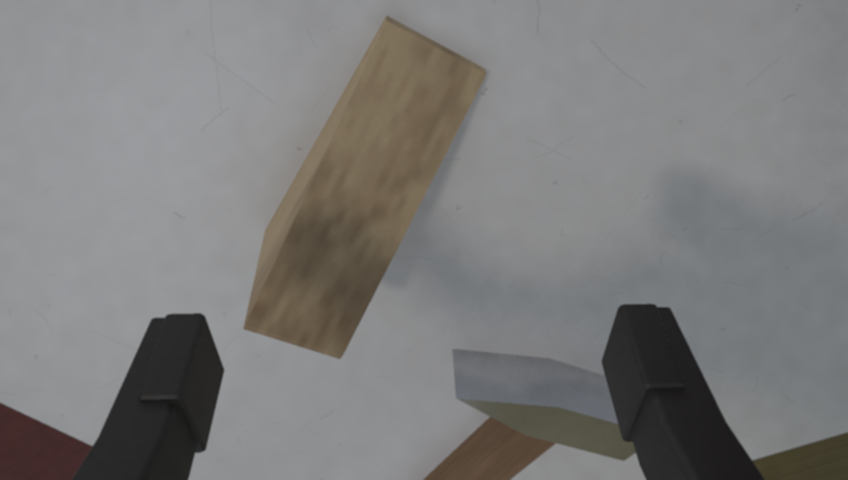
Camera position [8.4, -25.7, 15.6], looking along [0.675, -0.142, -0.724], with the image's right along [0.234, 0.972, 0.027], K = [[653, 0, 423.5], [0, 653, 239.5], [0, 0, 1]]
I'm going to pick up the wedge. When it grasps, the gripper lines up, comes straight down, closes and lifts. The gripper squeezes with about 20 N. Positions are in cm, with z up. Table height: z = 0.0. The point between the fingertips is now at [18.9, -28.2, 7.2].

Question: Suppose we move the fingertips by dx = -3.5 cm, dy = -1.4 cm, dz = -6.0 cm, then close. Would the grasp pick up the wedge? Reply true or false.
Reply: false

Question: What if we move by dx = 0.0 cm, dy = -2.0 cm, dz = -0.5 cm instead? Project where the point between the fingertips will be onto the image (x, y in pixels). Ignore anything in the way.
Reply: [324, 333]

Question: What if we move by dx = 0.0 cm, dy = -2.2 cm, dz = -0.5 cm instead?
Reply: [313, 337]
